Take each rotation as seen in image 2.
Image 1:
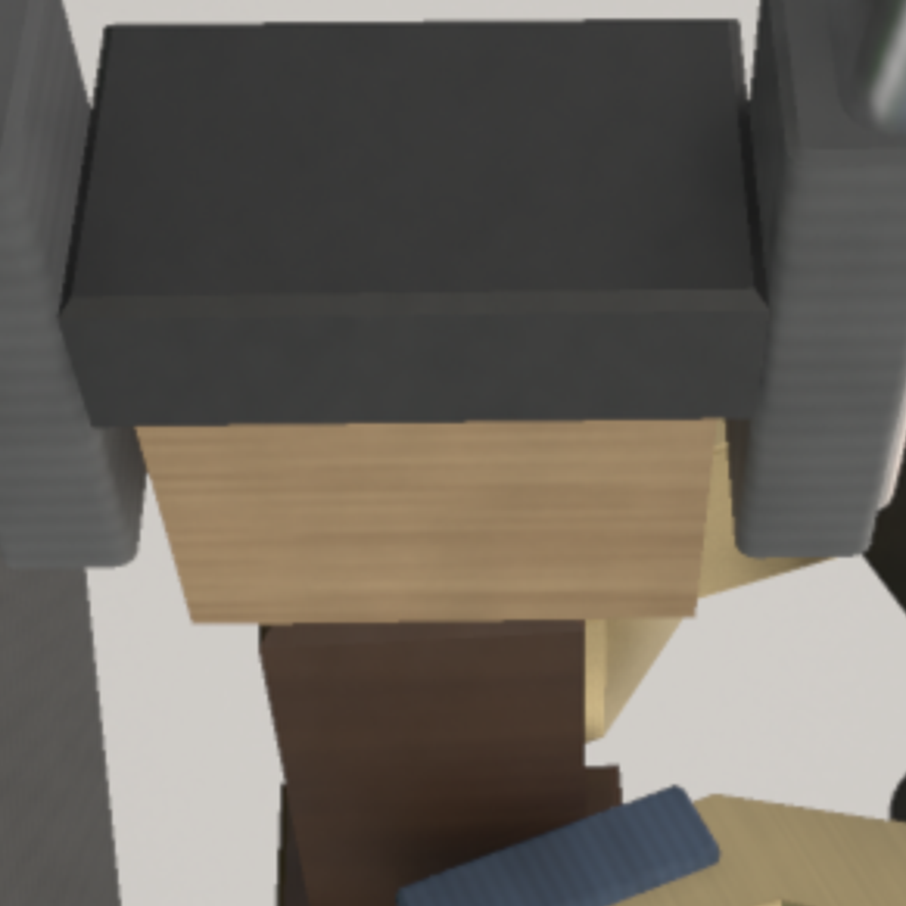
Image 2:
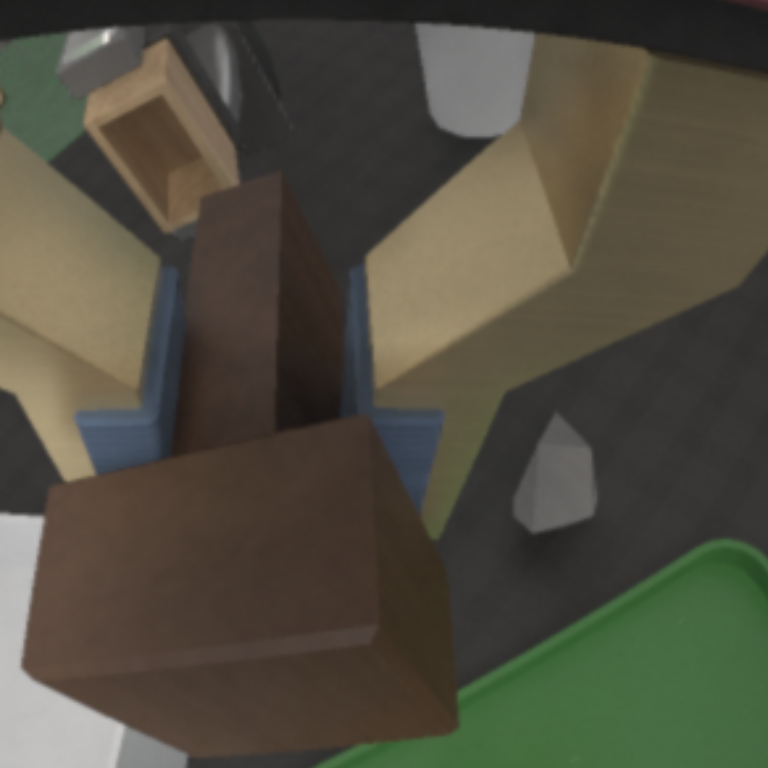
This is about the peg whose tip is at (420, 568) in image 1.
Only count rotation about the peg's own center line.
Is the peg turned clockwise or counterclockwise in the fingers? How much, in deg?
Counterclockwise, 21 deg
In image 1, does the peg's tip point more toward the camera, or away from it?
Toward
